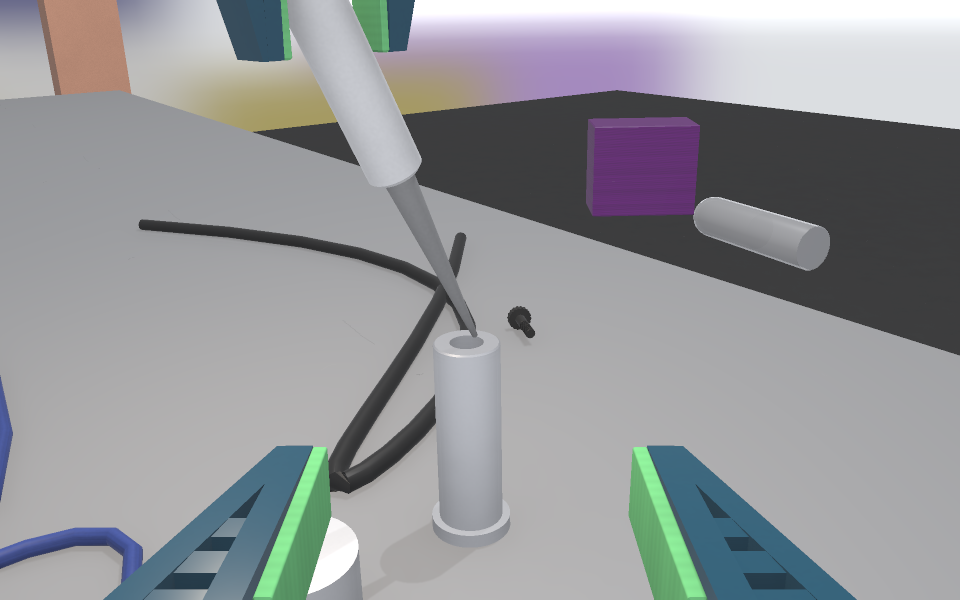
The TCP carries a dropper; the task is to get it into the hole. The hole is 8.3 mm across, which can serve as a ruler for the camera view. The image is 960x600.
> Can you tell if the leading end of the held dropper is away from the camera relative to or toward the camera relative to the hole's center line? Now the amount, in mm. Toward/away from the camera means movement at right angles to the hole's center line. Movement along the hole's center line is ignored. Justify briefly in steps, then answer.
Tip at (475, 335), hole at (466, 342)
Gap along the axis ≈ 1.4 mm
Pushed straight in, it lands at (475, 341)
Its miss has a component of 0.8 px away from the camera
Scale that way ≈ 1.63 px/mm
Offset = 0.8 / 1.63 = 0.5 mm
Answer: away, 0.5 mm
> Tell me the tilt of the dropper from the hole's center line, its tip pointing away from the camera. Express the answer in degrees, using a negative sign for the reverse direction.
17
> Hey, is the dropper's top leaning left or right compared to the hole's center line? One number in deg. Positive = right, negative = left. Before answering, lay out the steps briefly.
Tip at (475, 335)
50 mm back along its center line: (391, 162)
If it were straight, that would be at (470, 126)
The difference has a component of 77.5 px left
At about 4.68 px/mm, that's 77.5 / 4.68 = 16.6 mm
Its top leans asin(16.6 / 50) = 19° that way, so its tip points right
Answer: -19
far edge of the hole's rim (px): (466, 335)
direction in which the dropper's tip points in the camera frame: [0.34, 0.74, 0.58]
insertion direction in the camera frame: [0.02, 0.94, 0.35]
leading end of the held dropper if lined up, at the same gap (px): (466, 336)
